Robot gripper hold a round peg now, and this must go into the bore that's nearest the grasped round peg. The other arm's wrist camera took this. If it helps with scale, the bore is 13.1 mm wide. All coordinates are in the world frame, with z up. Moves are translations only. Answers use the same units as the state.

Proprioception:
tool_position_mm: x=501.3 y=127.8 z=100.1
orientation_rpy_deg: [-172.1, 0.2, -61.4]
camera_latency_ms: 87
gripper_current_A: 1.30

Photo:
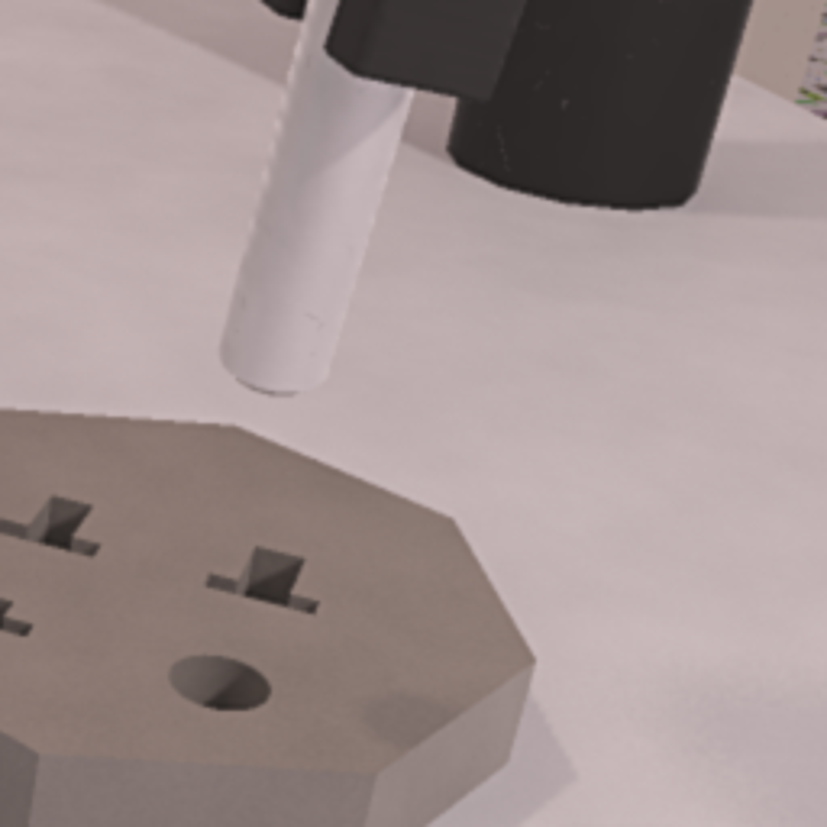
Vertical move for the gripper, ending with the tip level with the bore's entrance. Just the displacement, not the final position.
x=0.0 y=0.0 z=-42.9
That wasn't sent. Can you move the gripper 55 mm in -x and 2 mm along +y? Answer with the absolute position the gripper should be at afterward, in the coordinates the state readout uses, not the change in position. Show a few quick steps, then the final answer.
Now at x=501.3 y=127.8 z=100.1
Move by x=-55.0 y=2.0 z=0.0
x: 501.3 - 55.0 = 446.3
y: 127.8 + 2.0 = 129.8
z: 100.1 + 0.0 = 100.1
So: x=446.3 y=129.8 z=100.1
